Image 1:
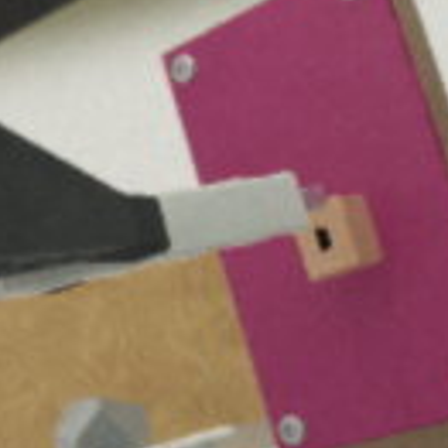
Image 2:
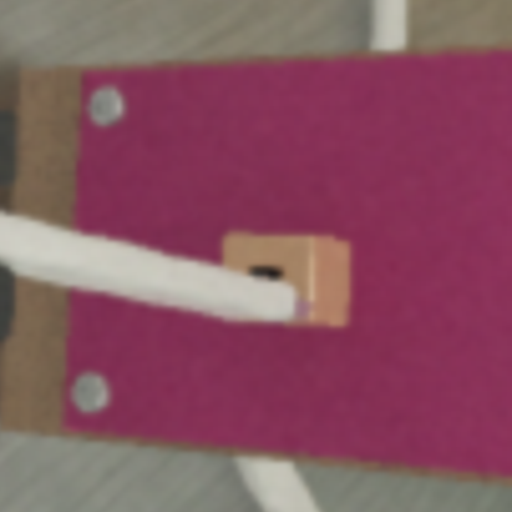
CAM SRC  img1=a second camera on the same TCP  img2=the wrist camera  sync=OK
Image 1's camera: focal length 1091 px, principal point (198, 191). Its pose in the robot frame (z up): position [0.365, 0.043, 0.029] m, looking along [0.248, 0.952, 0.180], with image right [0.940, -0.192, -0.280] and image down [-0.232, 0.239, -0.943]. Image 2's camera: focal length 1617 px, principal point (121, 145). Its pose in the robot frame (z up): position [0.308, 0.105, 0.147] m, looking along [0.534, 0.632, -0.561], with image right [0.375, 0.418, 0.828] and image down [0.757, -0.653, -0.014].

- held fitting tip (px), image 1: (319, 197)
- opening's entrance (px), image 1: (323, 238)
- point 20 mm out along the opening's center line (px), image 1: (266, 244)
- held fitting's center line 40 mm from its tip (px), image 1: (178, 224)
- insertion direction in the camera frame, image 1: [0.56, -0.01, 0.83]
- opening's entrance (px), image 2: (265, 277)
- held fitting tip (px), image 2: (296, 310)
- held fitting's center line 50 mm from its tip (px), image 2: (21, 248)
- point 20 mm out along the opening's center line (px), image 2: (179, 269)
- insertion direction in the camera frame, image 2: [0.56, 0.12, 0.82]
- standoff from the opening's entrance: 4.0 mm
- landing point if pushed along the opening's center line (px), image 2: (312, 311)
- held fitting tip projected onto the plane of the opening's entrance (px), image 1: (330, 196)
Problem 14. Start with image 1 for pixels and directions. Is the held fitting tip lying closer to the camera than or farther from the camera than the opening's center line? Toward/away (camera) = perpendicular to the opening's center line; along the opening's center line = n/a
closer
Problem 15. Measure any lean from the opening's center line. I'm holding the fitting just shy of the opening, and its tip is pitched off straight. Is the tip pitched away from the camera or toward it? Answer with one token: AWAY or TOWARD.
TOWARD
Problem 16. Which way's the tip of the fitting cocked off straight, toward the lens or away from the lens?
Toward
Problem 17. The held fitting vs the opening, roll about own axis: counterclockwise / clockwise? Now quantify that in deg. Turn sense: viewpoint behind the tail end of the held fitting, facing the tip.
Can't tell exactly from this view: probably between 15 degrees clockwise and 20 degrees counterclockwise. I'd look again from closer, or from another side.
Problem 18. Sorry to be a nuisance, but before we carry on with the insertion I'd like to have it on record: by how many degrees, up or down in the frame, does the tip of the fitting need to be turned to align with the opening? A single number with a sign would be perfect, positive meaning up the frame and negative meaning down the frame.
-5°
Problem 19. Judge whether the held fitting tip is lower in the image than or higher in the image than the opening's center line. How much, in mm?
higher, 7.4 mm
